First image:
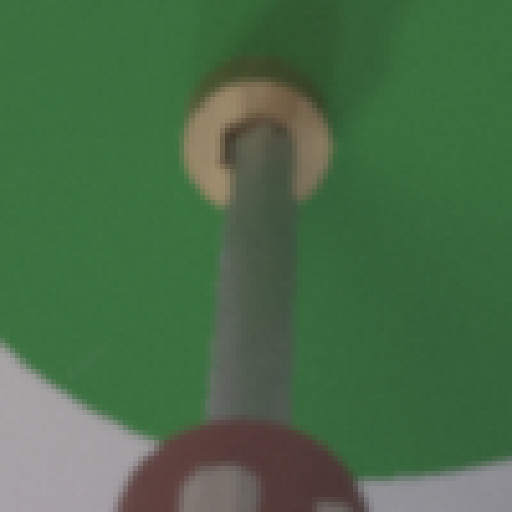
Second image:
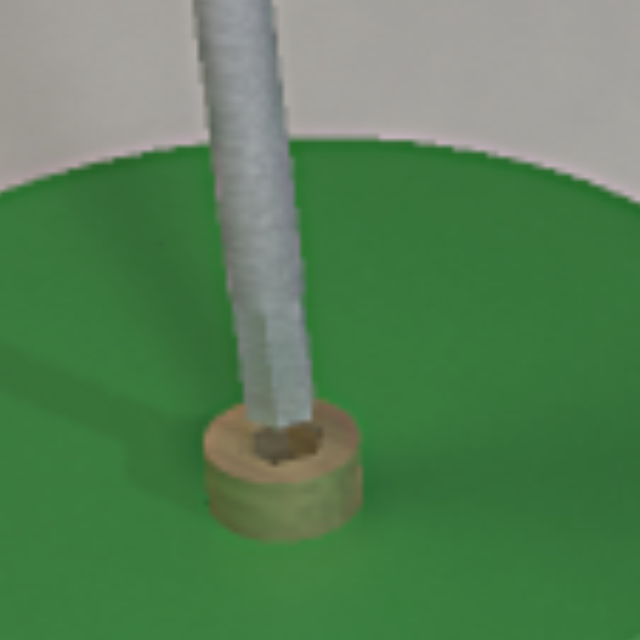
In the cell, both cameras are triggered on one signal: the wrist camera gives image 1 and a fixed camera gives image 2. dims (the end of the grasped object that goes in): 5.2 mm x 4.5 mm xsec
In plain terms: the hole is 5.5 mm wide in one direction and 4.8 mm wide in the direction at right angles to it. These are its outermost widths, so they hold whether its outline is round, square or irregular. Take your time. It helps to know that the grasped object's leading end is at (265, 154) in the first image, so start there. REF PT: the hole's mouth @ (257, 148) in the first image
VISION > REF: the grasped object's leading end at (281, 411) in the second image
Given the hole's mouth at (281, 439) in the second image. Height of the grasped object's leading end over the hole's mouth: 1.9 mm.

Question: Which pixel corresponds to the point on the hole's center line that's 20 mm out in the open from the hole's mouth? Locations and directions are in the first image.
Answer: (256, 269)
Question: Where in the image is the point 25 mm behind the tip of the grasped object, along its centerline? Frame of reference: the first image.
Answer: (256, 302)
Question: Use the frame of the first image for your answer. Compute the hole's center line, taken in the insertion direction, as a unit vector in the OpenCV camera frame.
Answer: [-0.04, -0.35, 0.94]
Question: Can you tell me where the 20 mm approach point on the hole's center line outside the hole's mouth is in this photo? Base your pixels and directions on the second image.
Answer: (263, 192)
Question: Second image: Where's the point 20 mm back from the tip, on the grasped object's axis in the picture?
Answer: (251, 163)
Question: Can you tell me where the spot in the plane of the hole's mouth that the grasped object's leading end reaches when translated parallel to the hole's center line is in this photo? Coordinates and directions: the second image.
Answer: (282, 433)
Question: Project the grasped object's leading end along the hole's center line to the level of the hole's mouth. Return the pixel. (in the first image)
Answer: (265, 144)
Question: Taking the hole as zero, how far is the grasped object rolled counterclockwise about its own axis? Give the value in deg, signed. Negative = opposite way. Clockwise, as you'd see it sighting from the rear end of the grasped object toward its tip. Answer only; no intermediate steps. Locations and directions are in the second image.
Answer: 5.7
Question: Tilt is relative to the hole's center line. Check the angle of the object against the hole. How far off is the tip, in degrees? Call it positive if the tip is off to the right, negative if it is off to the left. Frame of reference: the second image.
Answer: +2.2°
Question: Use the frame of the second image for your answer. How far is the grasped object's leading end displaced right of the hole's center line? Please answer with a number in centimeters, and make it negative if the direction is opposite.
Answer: 0.01
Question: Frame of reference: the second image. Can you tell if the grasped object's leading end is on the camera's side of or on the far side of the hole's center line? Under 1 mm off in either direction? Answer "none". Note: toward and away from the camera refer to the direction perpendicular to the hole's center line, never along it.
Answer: none
